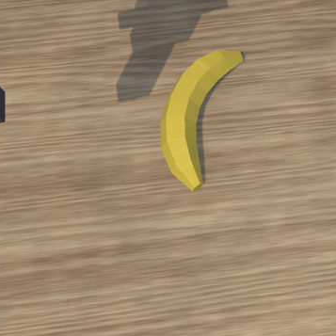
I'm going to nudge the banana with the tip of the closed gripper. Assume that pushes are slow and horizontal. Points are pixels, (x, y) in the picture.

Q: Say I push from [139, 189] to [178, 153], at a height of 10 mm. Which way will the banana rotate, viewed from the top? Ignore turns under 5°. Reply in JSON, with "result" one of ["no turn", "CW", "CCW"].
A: {"result": "CCW"}
